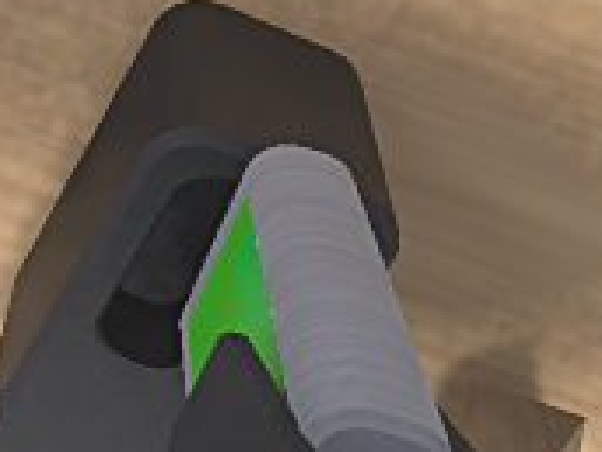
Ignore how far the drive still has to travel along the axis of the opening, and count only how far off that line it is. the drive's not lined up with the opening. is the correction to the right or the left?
to the left
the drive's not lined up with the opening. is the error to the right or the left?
to the right
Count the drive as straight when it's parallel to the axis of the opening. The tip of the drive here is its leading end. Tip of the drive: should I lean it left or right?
Right.
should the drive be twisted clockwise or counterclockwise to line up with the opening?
clockwise
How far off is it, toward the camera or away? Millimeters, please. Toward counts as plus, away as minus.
+9 mm
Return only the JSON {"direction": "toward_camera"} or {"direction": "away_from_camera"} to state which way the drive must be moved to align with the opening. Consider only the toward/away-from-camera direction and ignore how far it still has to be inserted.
{"direction": "away_from_camera"}
